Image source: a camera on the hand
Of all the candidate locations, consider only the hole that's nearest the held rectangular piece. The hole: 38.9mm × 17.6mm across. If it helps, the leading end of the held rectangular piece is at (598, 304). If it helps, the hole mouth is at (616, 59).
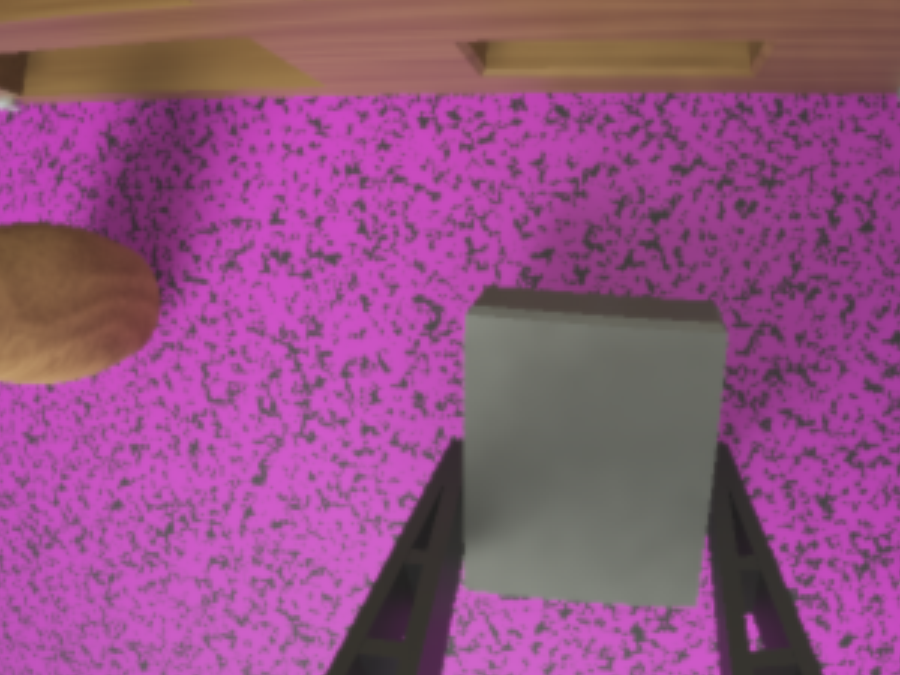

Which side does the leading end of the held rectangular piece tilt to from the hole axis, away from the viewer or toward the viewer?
Toward

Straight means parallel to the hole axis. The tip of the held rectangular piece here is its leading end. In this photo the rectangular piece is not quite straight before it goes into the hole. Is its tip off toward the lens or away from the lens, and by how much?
Toward the lens, 13°

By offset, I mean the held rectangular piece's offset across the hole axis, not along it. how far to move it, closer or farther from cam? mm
closer, 5.0 mm

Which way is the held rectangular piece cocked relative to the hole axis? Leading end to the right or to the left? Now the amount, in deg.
4° right

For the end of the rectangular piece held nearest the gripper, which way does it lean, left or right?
left

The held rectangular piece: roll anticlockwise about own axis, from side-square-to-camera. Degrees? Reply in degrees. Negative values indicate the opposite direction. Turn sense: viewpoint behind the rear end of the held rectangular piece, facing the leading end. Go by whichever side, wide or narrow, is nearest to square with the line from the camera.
+2
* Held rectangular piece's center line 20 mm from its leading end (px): (590, 436)
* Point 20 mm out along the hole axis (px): (616, 207)

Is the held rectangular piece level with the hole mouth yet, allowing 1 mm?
No
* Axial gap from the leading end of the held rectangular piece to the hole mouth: 33.0 mm
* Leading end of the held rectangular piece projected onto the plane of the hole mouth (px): (599, 68)
